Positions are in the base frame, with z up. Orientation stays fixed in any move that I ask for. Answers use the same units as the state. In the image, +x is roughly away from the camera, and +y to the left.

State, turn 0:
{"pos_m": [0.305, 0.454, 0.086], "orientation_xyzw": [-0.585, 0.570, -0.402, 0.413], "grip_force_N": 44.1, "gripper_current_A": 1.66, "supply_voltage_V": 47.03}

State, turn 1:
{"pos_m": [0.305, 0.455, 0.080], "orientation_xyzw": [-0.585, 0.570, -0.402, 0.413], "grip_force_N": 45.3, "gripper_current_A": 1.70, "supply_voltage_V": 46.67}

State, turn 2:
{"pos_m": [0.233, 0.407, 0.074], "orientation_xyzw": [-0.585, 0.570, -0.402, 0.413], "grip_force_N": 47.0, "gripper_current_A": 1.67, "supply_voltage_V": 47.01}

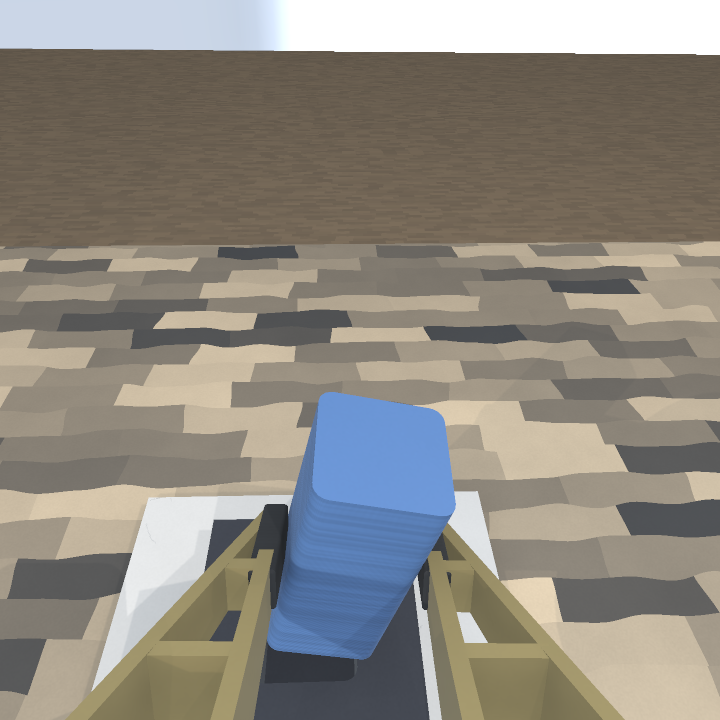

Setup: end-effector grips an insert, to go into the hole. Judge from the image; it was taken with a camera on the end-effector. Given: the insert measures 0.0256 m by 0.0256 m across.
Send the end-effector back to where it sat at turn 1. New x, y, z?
[0.305, 0.455, 0.080]
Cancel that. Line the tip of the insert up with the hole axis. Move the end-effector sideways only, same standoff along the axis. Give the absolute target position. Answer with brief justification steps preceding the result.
Now at [0.233, 0.407, 0.074]
Move by [0.000, 0.005, 0.000]
x: 0.233 + 0.000 = 0.233
y: 0.407 + 0.005 = 0.412
z: 0.074 + 0.000 = 0.074
Answer: [0.233, 0.412, 0.074]
